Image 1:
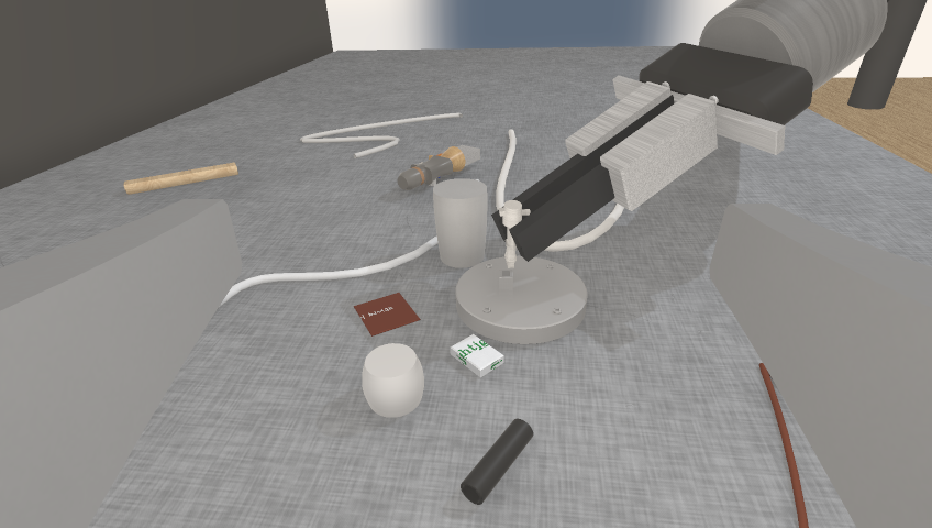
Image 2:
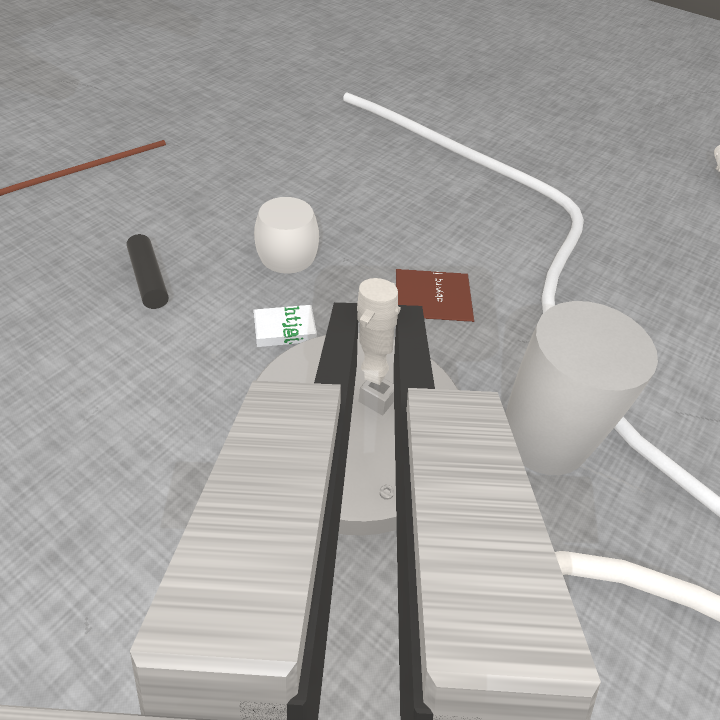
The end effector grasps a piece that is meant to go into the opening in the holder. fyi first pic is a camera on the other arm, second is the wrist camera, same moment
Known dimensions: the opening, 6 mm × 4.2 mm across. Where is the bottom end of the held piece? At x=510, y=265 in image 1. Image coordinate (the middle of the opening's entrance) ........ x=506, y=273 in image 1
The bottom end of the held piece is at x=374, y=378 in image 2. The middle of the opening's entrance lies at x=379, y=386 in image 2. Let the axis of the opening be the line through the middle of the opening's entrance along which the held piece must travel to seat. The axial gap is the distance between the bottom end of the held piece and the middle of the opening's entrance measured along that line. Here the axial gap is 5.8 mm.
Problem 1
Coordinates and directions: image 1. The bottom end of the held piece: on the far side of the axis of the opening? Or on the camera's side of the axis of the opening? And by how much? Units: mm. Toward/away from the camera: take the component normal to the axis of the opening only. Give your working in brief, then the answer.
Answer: Image 1: tip at x=510, y=265, opening at x=506, y=273
Image 2: tip at x=374, y=378, opening at x=379, y=386
Let g be the gap along the axis, d the offset away from image 1's camera, and s the offset to the right in image 1
s ≈ 2.3 mm
In image 1 it looks 4.5 mm out along the axis: 0.85 g + 0.52 d = 4.5
In image 2 it looks -1.8 mm across the axis (right is positive): 0.89 d - 0.45 s = -1.8
Solving: g = 5.8 mm, d = -0.9 mm
Final answer: Camera's side, 0.9 mm

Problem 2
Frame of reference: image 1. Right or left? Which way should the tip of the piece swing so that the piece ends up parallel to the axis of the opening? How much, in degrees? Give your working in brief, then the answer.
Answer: Tip at x=510, y=265
30 mm back along its center line: x=512, y=218
If it were straight, that would be at x=511, y=217
The difference has a component of 1.2 px right
At about 1.88 px/mm, that's 1.2 / 1.88 = 0.6 mm
Its tail end leans asin(0.6 / 30) = 1° that way, so its tip points left
Final answer: Right, 1 degree

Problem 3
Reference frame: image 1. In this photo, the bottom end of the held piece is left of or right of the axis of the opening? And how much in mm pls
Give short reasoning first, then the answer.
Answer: Tip at x=510, y=265, opening at x=506, y=273
Gap along the axis ≈ 5.8 mm
Pushed straight in, it lands at x=510, y=274
Its miss has a component of 4.1 px right
Scale that way ≈ 1.75 px/mm
Offset = 4.1 / 1.75 = 2.3 mm
Final answer: Right, 2.3 mm

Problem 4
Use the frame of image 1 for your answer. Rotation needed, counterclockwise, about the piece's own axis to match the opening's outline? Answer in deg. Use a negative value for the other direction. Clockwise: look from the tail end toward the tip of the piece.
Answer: -8

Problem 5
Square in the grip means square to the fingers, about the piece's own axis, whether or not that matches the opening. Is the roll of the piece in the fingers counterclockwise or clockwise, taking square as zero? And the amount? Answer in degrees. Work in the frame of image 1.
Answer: Clockwise, 23 degrees

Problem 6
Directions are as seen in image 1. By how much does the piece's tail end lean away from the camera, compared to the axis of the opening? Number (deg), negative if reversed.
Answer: -3

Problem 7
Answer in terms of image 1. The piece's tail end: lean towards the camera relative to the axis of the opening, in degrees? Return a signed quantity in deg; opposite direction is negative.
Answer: 3

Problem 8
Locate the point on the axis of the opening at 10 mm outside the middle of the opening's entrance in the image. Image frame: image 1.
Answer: x=506, y=258

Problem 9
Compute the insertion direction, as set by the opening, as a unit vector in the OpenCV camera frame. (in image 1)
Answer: [0.03, 0.86, 0.51]

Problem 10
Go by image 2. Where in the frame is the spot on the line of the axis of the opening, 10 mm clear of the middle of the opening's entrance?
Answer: x=381, y=366

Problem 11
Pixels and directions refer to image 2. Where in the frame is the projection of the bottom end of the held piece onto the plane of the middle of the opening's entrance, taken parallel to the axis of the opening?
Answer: x=373, y=389

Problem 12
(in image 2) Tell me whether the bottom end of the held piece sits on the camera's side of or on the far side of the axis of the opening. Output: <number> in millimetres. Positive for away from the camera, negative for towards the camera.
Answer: -1.7
